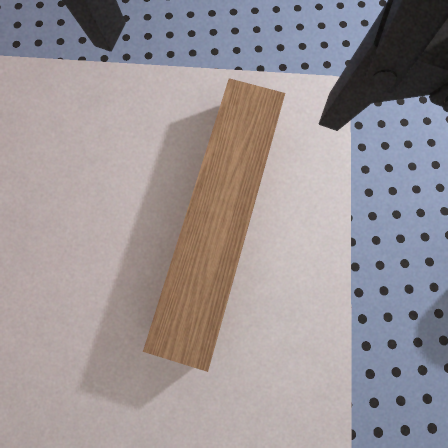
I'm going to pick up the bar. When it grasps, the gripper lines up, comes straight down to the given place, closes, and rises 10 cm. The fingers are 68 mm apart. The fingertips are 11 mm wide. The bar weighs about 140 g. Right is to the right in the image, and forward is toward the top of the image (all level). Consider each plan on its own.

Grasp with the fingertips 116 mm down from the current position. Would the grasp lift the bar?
Yes

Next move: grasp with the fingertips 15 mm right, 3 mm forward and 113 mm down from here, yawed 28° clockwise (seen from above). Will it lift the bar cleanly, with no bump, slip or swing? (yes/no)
no

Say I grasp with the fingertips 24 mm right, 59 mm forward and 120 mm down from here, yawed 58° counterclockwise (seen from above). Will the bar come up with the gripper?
No.

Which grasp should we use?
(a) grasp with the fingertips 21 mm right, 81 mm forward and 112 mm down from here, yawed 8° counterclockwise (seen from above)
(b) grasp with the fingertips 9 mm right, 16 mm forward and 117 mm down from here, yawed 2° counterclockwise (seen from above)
(b)
